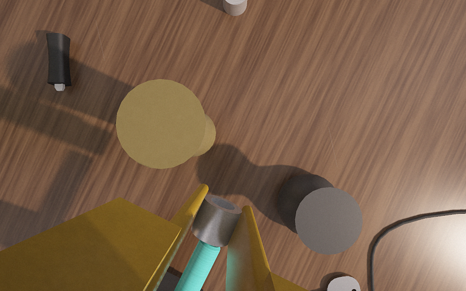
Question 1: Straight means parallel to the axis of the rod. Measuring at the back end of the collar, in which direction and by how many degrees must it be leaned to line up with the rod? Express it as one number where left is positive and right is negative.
-4°

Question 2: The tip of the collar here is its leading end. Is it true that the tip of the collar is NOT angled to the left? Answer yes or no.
yes

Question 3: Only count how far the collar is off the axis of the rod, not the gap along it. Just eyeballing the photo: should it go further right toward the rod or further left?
It should go further right.

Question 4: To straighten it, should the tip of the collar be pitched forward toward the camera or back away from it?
The tip should be pitched forward toward the camera.

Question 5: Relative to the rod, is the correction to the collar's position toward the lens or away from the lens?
Away from the lens
